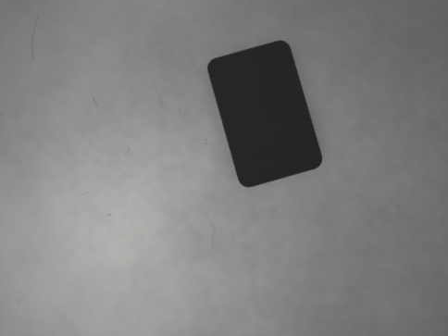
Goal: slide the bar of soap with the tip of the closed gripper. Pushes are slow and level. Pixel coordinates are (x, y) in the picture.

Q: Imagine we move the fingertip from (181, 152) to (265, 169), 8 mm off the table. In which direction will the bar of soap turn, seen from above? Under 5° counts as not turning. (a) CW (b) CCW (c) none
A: b

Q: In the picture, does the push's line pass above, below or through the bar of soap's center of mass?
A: Below it
